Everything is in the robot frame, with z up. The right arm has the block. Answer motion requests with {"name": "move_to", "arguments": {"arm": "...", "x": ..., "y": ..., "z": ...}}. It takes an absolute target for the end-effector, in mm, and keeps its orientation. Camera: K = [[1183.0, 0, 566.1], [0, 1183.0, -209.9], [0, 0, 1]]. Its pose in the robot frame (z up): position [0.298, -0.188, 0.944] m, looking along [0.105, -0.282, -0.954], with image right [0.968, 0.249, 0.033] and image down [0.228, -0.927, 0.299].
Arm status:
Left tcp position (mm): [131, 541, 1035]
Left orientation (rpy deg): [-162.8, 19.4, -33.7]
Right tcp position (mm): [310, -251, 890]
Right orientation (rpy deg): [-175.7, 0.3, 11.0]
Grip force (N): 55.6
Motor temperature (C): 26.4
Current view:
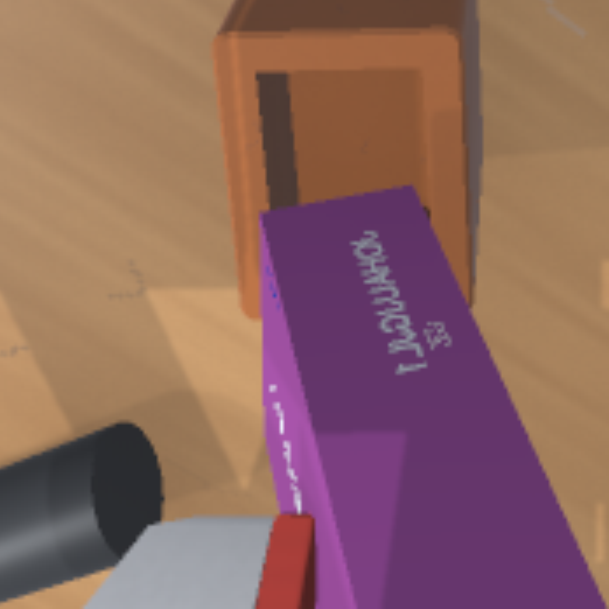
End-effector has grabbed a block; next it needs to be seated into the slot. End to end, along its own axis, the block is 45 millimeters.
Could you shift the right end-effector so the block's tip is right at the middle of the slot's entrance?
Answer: {"name": "move_to", "arguments": {"arm": "right", "x": 309, "y": -247, "z": 881}}
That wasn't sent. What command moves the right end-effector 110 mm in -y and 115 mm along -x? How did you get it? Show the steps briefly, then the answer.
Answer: Now at [310, -251, 890]
Move by [-115, -110, 0]
x: 310 - 115 = 195
y: -251 - 110 = -361
z: 890 + 0 = 890
So: {"name": "move_to", "arguments": {"arm": "right", "x": 195, "y": -361, "z": 890}}
